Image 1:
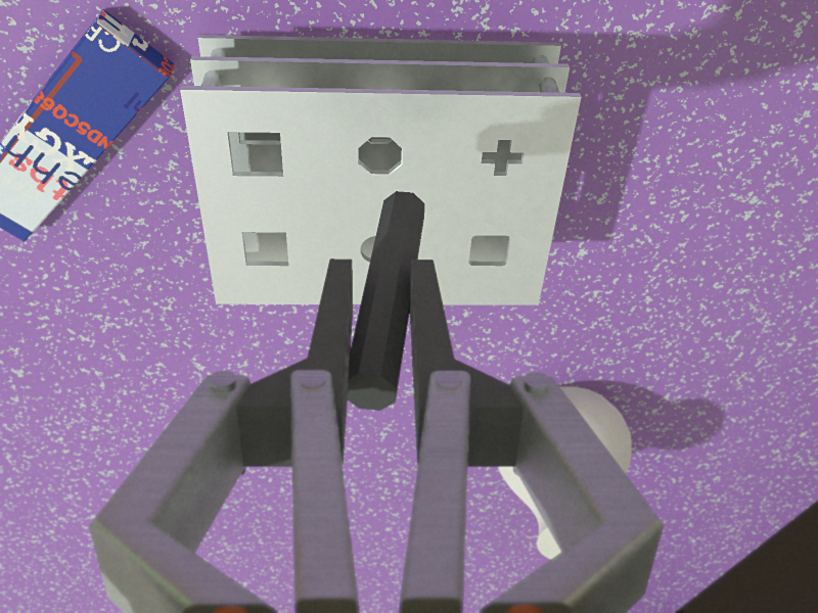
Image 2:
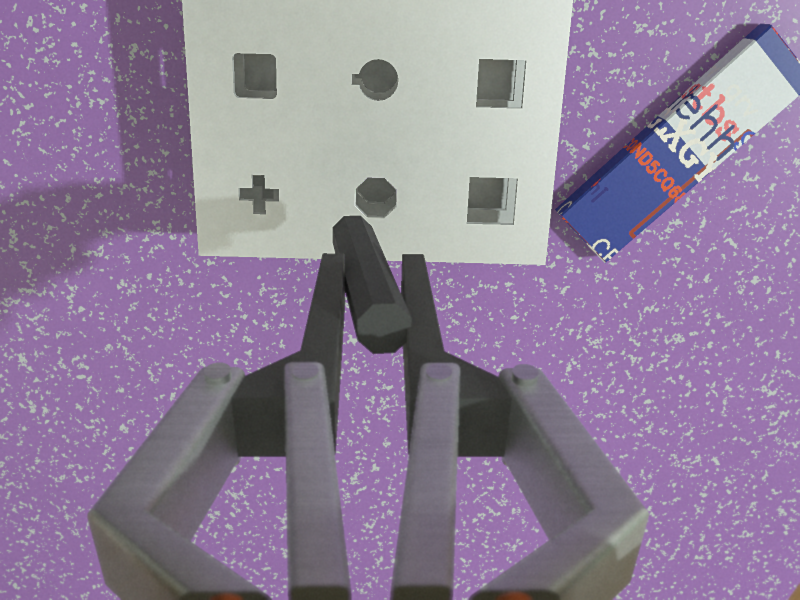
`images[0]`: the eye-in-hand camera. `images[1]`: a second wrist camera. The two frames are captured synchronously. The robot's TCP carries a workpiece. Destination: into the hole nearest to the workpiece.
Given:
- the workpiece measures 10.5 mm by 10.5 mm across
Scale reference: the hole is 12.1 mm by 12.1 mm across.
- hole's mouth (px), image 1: (380,156)
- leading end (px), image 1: (404,208)
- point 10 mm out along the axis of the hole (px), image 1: (380,176)
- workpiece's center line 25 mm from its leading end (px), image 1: (392,272)
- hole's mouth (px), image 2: (375,198)
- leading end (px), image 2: (352,234)
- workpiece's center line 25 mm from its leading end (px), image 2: (362,265)
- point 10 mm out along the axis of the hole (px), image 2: (375,206)
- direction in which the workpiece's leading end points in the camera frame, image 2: [-0.15, -0.37, 0.92]
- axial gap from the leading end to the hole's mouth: 28.8 mm
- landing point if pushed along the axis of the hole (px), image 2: (356,207)
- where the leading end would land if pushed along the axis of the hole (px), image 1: (400,147)
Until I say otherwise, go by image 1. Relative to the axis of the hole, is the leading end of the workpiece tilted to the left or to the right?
right
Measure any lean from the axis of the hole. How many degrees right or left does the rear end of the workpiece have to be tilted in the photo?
8° right.
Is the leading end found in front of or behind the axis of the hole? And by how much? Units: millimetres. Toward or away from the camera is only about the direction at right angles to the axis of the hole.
in front, 2.6 mm
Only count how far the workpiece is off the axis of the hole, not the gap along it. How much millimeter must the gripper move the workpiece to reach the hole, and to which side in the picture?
5.8 mm to the left
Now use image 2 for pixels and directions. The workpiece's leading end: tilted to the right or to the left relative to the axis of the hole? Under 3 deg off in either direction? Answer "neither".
left
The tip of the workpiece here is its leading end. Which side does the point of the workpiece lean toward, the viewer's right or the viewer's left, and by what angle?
The viewer's left, 8°
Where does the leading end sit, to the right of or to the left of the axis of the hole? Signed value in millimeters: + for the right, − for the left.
-5.7
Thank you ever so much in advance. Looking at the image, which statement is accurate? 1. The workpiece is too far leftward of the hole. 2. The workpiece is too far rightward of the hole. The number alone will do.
1
